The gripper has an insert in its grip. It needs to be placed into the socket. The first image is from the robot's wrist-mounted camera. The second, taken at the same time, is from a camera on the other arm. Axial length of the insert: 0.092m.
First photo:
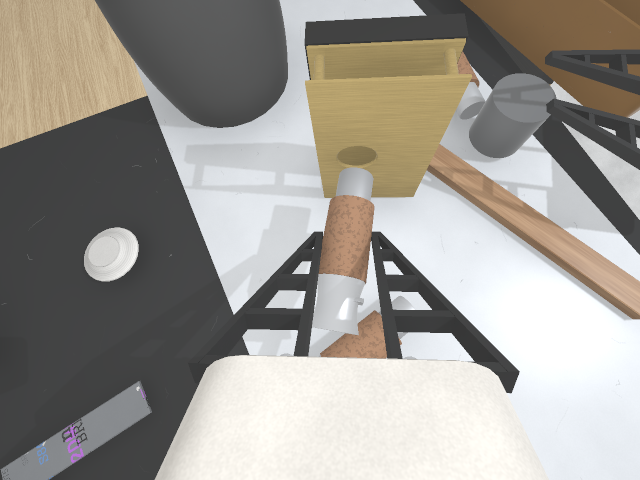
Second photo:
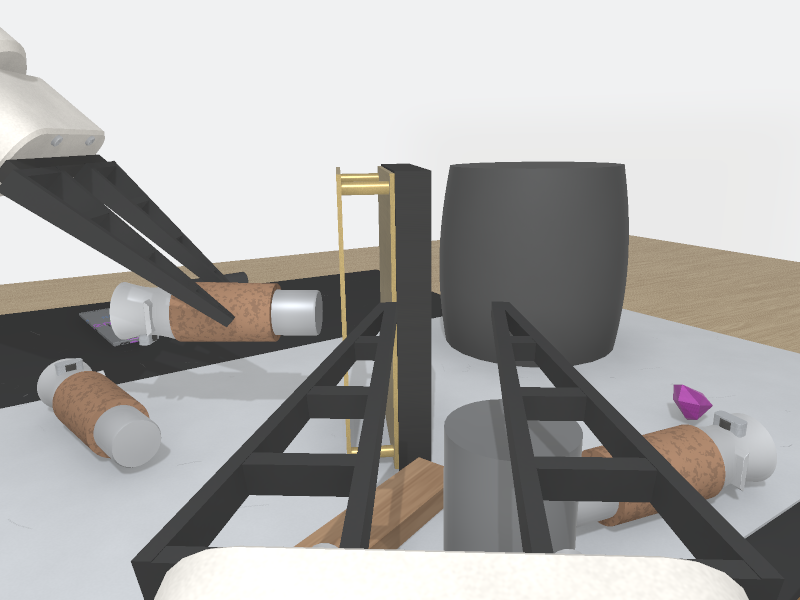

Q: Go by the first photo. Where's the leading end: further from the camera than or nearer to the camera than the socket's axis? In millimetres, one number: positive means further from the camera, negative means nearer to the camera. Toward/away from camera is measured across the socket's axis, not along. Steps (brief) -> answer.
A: The first photo: leading end at (356, 176), socket at (356, 157)
The second photo: leading end at (319, 312), socket at (341, 304)
Let g be the gap along the axis, d the offset away from the first photo's camera, and s the offset to the right in the first photo
s ≈ -0.4 mm
In the first photo it looks 10.9 mm out along the axis: 0.85 g + 0.52 d = 10.9
In the second photo it looks 3.5 mm across the axis (down is positive): 0.97 d + 0.22 s = 3.5
Solving: g = 10.6 mm, d = 3.7 mm
Answer: 3.7
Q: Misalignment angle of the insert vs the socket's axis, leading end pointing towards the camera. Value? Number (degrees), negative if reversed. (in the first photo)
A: -1
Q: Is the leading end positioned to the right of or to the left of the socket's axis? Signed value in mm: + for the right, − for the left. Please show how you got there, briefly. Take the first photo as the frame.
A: Leading end at (356, 176), socket at (356, 157)
Gap along the axis ≈ 10.5 mm
Pushed straight in, it lands at (356, 161)
Its miss has a component of 0.6 px to the left
Scale that way ≈ 1.62 px/mm
Offset = 0.6 / 1.62 = 0.4 mm
Answer: -0.4
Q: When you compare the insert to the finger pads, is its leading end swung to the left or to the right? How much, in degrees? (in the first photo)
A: Right, 8°
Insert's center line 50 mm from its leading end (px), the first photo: (344, 253)
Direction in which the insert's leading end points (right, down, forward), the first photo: [0.16, -0.94, 0.31]
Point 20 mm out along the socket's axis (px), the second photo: (297, 306)
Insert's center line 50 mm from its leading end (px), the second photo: (212, 311)
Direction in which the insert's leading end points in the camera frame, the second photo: [1.00, 0.01, -0.05]
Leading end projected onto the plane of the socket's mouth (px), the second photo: (341, 311)
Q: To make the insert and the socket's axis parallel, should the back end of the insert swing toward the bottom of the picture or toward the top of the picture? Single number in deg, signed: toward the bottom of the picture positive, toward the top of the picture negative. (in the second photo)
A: 3
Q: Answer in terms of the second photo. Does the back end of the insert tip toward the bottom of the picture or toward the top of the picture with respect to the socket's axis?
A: Up
